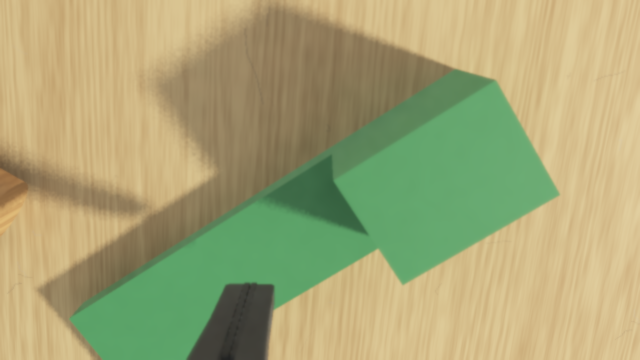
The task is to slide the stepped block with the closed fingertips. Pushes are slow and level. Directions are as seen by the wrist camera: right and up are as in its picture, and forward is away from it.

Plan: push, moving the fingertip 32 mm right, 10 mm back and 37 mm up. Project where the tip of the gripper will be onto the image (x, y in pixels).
[382, 137]

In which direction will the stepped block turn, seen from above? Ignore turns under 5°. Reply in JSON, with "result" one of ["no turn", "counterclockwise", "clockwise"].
{"result": "clockwise"}
